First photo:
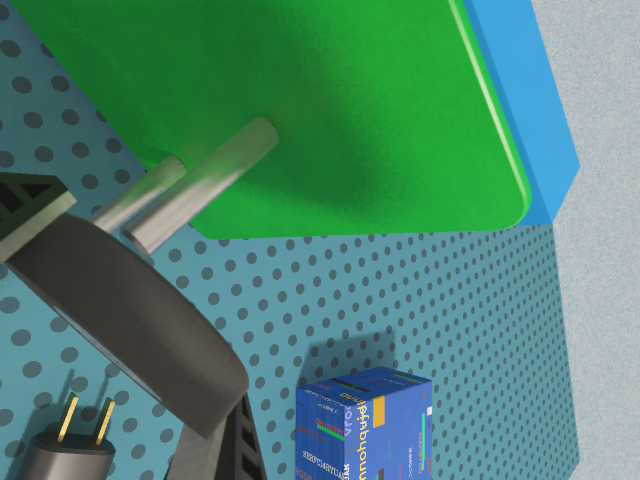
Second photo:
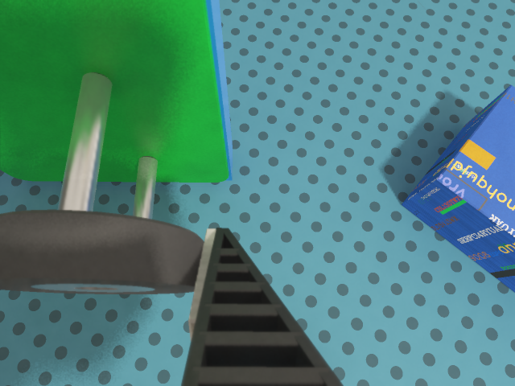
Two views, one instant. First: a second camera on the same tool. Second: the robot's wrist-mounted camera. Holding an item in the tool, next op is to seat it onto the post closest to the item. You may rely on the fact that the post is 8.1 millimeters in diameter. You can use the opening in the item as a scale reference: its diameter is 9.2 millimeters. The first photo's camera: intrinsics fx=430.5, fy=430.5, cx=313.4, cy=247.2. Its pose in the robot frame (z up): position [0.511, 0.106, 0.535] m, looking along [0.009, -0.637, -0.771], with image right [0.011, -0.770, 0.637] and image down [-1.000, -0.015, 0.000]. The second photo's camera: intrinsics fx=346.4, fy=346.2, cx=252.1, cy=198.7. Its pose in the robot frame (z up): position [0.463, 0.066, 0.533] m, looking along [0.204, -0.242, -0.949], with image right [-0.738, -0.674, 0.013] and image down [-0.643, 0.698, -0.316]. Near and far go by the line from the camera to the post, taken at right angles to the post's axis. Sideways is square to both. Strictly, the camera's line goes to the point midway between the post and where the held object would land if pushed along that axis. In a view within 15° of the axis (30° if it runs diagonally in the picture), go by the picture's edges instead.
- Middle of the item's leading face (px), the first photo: (157, 307)
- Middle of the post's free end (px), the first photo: (130, 246)
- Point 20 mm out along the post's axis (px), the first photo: (42, 320)
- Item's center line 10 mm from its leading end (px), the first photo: (116, 347)
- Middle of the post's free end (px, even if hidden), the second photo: (73, 221)
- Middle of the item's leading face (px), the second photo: (103, 237)
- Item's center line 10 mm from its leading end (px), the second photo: (97, 280)
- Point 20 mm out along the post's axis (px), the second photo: (59, 302)
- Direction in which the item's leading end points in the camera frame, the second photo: [0.00, -0.95, 0.32]
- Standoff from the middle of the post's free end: 5.5 mm
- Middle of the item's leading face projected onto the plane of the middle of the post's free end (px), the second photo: (106, 215)
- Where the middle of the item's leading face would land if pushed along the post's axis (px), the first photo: (177, 287)
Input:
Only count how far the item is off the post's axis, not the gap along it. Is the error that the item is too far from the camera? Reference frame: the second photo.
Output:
No
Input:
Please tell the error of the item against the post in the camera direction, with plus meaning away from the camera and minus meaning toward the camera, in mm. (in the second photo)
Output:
-10.3 mm
